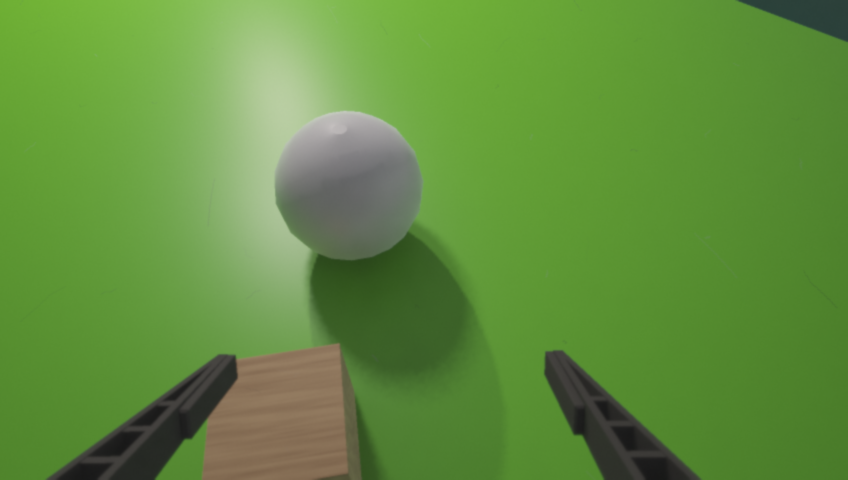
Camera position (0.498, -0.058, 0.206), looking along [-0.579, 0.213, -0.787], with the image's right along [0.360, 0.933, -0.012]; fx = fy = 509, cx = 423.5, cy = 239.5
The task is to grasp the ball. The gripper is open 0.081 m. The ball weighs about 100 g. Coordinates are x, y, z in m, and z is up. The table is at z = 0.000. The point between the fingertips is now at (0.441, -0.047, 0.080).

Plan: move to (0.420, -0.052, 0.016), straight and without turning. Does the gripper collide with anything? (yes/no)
yes

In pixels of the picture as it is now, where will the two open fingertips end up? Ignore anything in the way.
(265, 393) and (475, 391)

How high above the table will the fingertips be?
0.016 m

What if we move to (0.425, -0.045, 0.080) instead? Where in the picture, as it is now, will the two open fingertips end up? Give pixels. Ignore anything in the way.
(236, 313) and (521, 309)

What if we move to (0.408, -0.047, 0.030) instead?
(264, 344) and (477, 342)

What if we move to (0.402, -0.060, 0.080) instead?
(176, 268) and (442, 265)

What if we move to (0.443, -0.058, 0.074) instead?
(204, 396) and (507, 393)

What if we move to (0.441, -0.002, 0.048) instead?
(403, 360) and (646, 357)

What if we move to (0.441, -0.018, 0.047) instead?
(357, 378) and (604, 375)

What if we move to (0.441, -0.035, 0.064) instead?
(294, 375) and (569, 372)
